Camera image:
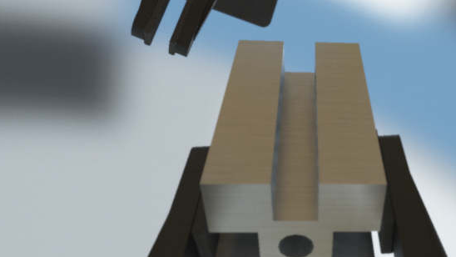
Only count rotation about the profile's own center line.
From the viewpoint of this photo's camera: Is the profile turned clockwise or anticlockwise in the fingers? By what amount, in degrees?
clockwise, 5°
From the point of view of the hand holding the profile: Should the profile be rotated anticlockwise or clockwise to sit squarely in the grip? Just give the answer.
anticlockwise
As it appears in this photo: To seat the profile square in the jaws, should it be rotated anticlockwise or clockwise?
anticlockwise
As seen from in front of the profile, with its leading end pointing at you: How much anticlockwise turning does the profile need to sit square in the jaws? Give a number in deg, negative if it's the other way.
-5
